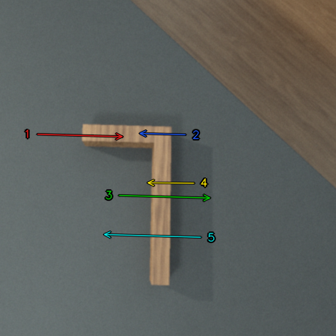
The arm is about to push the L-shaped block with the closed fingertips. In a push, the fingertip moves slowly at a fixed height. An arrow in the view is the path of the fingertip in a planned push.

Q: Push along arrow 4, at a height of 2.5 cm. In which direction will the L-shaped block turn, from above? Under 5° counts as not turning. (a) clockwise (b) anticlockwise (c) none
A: c
